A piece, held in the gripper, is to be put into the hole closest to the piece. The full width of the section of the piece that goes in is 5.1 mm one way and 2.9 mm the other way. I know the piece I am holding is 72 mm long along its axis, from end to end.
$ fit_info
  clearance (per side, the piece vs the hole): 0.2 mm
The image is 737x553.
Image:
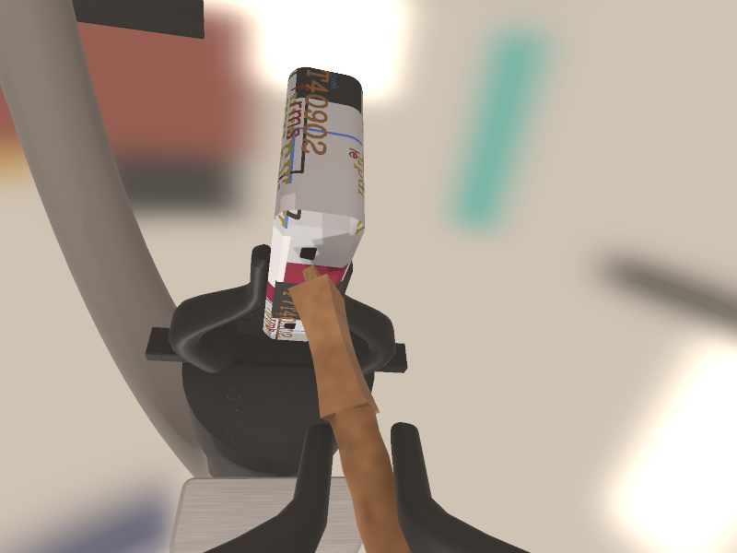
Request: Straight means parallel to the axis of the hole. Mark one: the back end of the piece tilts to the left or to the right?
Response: right
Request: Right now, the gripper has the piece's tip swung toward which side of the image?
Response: Left
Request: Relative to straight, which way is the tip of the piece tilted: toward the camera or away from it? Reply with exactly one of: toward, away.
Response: away
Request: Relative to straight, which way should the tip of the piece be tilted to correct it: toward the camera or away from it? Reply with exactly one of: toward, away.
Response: toward
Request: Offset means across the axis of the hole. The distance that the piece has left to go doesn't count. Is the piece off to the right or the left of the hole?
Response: It's off to the right.
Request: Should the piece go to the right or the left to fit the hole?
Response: It should go to the left.
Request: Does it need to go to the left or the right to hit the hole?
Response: left
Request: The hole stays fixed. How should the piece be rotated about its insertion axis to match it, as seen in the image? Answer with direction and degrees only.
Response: clockwise 25.8 degrees
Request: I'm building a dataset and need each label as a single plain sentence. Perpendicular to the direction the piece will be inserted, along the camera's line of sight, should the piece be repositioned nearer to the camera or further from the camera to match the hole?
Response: It should be repositioned nearer to the camera.
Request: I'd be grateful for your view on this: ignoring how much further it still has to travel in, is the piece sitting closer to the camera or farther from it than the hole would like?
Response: farther
